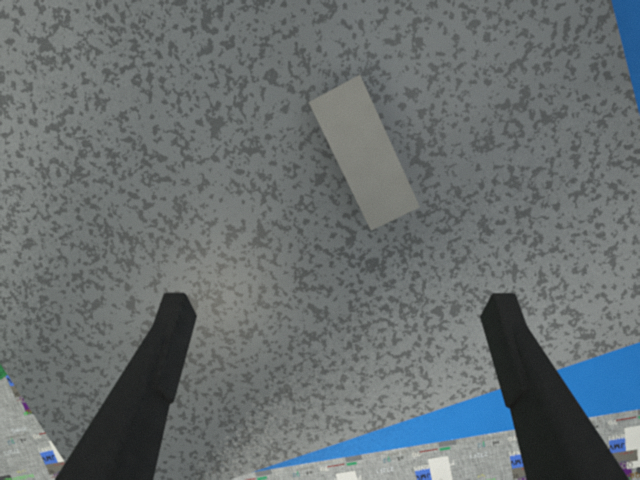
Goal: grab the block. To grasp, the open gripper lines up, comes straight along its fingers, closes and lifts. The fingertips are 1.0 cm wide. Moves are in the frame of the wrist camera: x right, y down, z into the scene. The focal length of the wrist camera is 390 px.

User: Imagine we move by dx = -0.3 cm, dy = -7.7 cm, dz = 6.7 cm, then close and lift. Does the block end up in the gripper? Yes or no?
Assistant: Yes

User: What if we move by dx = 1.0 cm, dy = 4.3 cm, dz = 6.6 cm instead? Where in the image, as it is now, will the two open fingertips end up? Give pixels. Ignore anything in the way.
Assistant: (258, 371) and (445, 373)

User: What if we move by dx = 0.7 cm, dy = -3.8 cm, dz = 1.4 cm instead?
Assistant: (226, 185) and (487, 183)
